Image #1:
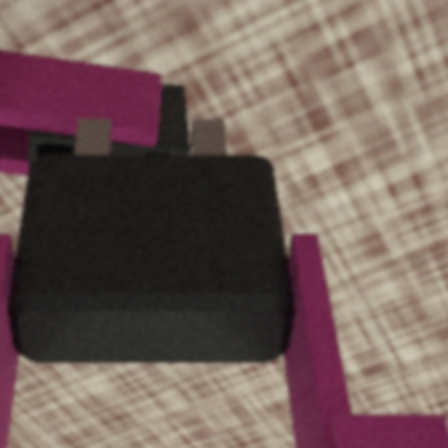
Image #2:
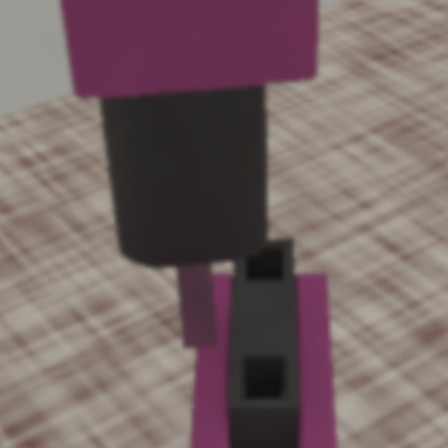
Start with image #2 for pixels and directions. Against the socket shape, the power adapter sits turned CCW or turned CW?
CCW

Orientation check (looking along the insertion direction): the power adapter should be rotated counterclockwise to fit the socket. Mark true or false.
False

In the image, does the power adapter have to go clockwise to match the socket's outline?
Yes.

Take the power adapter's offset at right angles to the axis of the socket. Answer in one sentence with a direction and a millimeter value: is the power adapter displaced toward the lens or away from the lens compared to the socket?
It is displaced 8 mm away from the lens.

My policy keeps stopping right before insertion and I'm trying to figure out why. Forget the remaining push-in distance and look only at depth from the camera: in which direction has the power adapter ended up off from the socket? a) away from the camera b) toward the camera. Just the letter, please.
a

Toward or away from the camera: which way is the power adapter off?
Away from the camera

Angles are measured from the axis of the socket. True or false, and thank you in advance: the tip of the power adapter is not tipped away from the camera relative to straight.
False

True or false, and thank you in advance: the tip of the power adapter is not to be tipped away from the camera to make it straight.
True

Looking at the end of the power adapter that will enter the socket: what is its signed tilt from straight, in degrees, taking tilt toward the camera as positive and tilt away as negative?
-2°

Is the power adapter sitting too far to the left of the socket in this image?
Yes

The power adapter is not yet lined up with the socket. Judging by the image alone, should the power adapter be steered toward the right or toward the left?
Toward the right
